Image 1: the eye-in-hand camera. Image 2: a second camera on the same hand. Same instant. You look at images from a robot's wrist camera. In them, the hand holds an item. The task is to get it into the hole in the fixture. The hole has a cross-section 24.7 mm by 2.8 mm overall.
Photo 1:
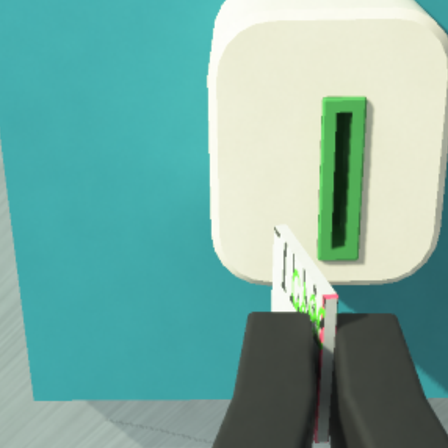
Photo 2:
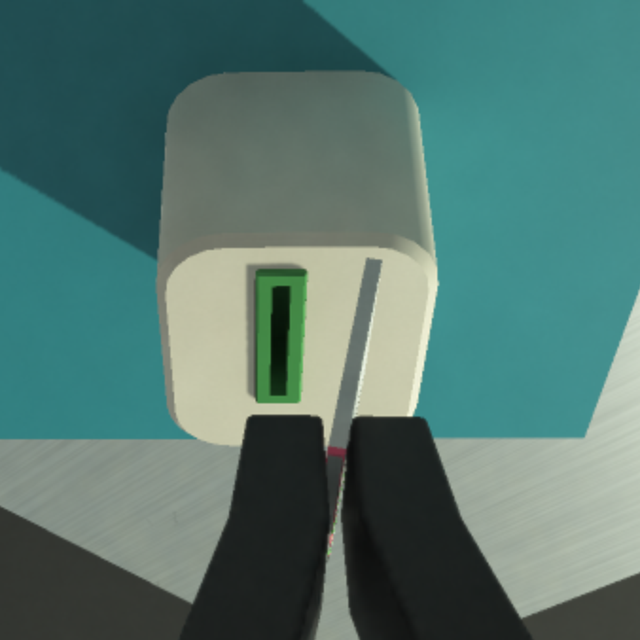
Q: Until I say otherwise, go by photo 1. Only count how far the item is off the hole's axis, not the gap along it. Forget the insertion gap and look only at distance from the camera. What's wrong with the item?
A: Too far from the camera.
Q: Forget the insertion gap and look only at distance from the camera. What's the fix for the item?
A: Move it toward the camera.
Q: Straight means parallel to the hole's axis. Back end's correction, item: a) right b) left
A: b
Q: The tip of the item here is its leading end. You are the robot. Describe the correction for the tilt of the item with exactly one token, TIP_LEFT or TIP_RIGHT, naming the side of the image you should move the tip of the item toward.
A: TIP_RIGHT
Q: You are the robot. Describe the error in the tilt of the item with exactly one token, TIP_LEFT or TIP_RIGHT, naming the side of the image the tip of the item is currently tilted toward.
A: TIP_LEFT
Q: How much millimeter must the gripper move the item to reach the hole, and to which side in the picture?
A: 14.0 mm to the right
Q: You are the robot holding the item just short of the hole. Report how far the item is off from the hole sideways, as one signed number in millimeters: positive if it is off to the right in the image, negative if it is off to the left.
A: -14.0 mm
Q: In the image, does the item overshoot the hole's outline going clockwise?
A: Yes.
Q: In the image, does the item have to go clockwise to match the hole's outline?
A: No.
